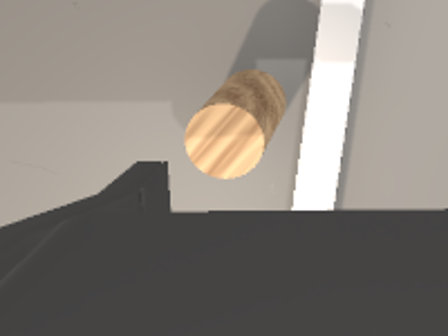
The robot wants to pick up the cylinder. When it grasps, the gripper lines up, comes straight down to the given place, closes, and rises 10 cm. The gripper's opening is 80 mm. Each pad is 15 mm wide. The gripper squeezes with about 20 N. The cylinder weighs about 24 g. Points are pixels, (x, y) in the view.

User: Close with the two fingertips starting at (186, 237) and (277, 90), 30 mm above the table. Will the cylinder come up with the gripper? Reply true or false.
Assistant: true
